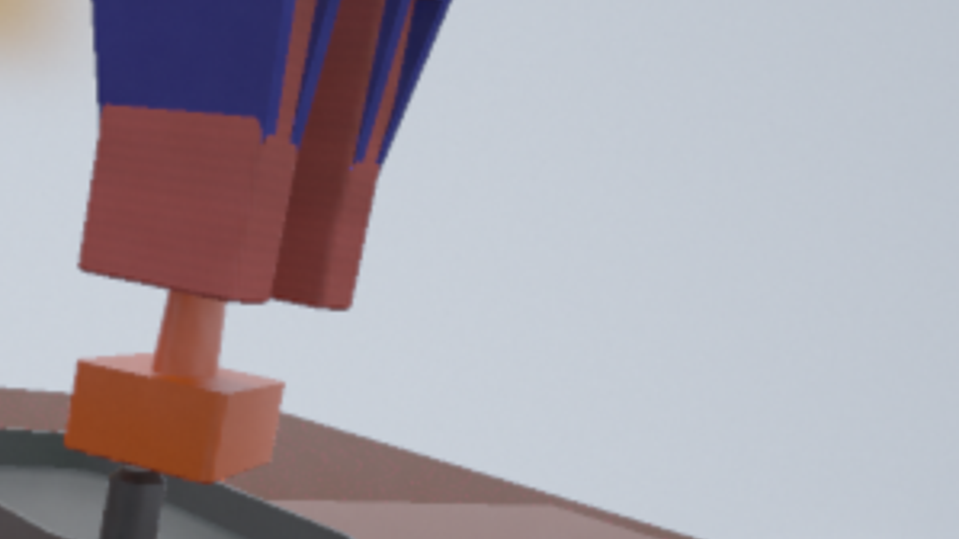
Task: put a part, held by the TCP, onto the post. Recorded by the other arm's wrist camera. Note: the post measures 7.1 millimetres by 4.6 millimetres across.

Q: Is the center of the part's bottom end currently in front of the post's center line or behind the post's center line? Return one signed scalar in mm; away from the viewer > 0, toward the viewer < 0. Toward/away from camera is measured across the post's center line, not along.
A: -2.4
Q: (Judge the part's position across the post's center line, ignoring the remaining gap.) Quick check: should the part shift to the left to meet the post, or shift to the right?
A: It should shift to the left.
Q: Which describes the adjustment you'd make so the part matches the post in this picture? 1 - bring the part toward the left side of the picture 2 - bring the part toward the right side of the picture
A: 1
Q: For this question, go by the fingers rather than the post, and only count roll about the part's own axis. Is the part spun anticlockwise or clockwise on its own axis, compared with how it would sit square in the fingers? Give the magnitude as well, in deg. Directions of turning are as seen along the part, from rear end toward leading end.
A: anticlockwise, 13.0°
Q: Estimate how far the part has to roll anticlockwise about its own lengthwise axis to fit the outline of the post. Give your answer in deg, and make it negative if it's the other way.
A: -13.2
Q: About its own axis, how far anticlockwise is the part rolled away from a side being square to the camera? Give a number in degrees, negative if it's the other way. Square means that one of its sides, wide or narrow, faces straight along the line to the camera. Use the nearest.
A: -21.7
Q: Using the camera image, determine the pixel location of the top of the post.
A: (140, 468)
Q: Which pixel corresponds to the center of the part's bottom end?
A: (169, 455)
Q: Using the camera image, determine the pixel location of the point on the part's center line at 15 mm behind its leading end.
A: (194, 313)
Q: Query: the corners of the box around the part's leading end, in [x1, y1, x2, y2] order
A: [58, 429, 272, 486]
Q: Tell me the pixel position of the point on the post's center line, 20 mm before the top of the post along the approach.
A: (174, 282)
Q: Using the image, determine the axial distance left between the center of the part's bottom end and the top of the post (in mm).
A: 2.4 mm
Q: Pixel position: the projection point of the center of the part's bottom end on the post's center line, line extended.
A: (144, 446)
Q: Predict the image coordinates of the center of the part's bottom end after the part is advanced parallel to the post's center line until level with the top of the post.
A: (165, 476)
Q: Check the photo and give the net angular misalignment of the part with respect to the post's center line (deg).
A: 1.8°
